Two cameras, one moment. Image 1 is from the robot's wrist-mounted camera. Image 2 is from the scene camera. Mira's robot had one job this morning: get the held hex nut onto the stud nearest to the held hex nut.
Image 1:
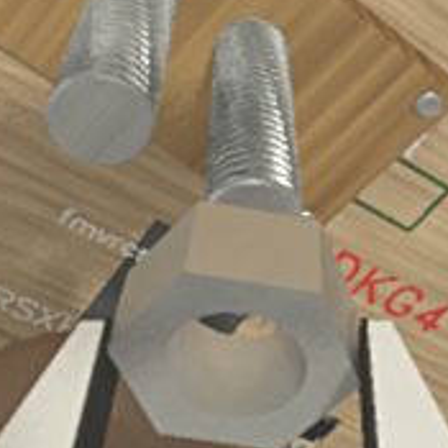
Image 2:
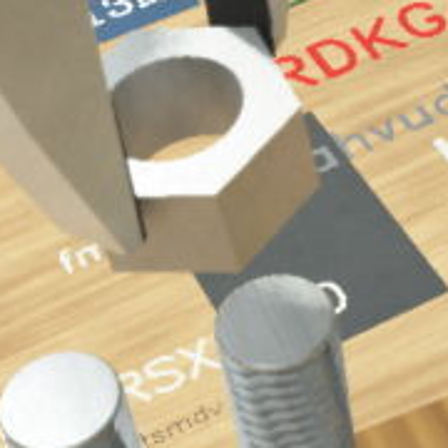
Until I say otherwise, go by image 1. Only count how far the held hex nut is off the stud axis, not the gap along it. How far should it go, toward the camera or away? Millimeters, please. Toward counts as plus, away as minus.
-6.6 mm
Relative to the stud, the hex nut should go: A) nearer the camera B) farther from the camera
B
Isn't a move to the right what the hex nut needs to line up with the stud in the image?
Yes
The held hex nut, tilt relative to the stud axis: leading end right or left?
right
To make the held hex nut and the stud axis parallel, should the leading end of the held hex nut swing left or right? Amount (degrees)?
4° left
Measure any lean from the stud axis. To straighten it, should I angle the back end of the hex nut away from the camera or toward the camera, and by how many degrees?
Away from the camera, 2 degrees
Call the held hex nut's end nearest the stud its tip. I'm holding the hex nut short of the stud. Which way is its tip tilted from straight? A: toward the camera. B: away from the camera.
B
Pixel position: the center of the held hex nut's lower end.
(243, 289)
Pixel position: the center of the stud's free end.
(253, 221)
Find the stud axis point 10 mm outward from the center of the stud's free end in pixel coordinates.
(253, 264)
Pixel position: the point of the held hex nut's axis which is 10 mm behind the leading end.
(237, 345)
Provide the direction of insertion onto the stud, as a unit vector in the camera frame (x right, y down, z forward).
[-0.05, -0.54, 0.84]
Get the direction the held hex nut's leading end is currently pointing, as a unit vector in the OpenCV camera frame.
[0.02, -0.51, 0.86]
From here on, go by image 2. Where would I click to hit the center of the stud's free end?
(274, 318)
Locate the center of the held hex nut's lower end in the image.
(197, 187)
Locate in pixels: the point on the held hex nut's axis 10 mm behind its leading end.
(178, 129)
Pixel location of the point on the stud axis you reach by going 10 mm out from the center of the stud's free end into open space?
(265, 266)
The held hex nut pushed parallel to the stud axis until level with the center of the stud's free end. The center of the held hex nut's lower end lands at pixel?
(224, 309)
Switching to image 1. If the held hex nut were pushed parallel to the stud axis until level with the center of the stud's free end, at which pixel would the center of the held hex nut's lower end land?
(244, 186)
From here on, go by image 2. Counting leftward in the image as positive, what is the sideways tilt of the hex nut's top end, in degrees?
4°
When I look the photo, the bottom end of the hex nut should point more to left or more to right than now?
left
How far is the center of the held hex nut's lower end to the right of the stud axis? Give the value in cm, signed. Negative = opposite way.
-0.60
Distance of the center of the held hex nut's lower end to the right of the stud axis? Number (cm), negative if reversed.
-0.60
